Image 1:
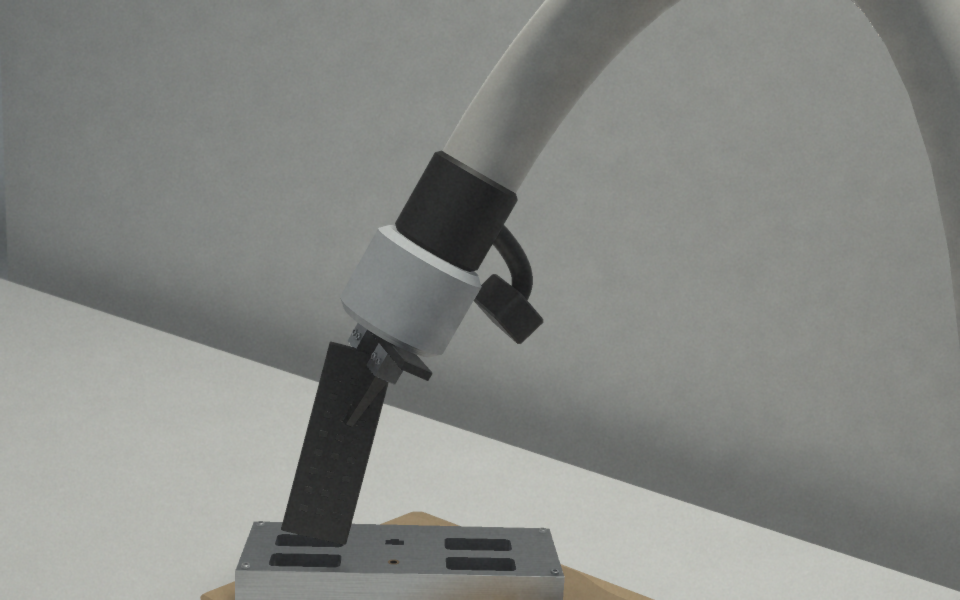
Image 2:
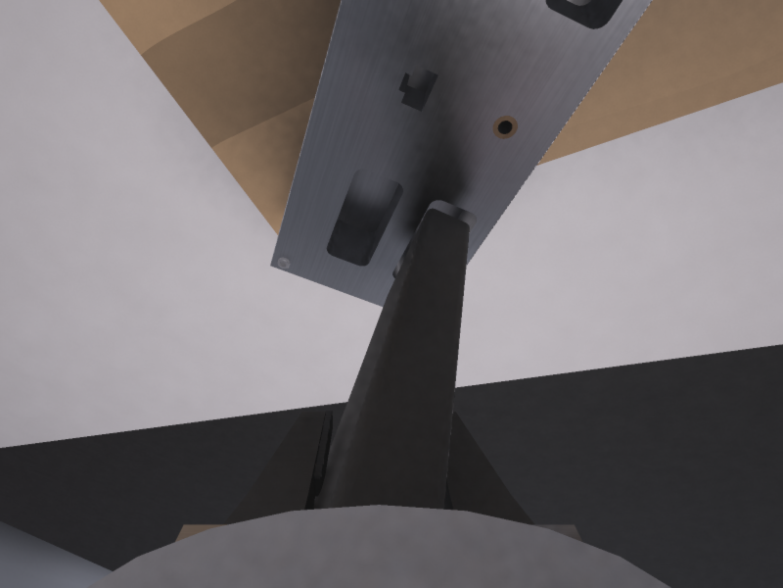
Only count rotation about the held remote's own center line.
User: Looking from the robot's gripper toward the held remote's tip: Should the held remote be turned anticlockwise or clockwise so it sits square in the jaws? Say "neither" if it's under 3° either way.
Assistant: Anticlockwise
